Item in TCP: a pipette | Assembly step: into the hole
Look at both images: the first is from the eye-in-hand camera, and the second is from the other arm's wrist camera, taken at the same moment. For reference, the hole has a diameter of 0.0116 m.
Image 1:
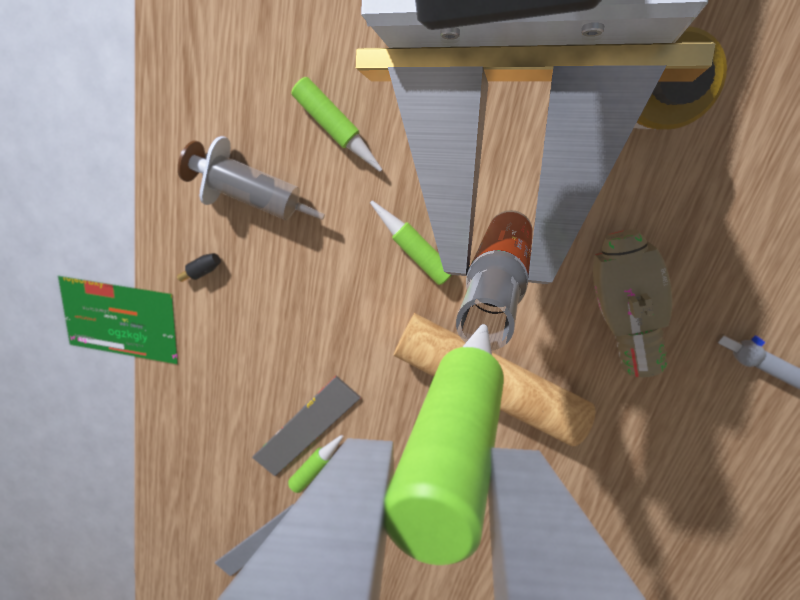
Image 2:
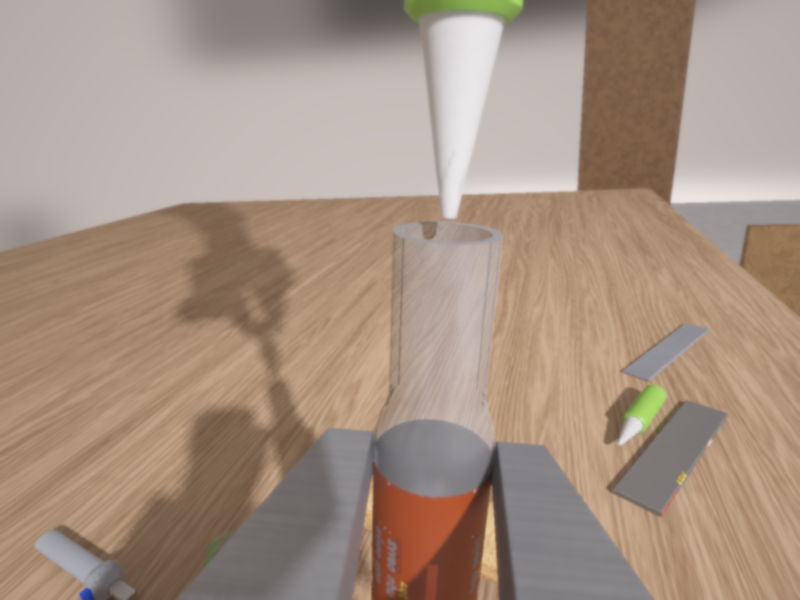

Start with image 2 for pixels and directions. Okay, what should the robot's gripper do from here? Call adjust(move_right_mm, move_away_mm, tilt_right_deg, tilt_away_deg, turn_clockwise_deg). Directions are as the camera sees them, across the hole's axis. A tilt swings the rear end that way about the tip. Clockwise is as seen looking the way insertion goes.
adjust(0.0, 0.1, 0, 0, 0)
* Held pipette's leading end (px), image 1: (483, 328)
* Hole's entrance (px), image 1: (484, 325)
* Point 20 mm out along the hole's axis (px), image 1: (474, 364)
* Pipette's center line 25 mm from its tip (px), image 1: (469, 381)
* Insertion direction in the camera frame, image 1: [0.27, -0.36, 0.89]
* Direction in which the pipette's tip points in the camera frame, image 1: [0.27, -0.36, 0.89]
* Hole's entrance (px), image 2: (447, 232)
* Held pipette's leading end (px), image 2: (448, 216)
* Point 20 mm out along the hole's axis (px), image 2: (458, 62)
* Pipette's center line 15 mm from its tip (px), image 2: (456, 89)
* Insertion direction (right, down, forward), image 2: [-0.03, 0.94, 0.34]
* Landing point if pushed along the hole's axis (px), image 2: (447, 232)
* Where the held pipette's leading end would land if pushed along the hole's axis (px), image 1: (484, 324)

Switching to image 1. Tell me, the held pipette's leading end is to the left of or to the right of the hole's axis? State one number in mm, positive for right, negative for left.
0.0
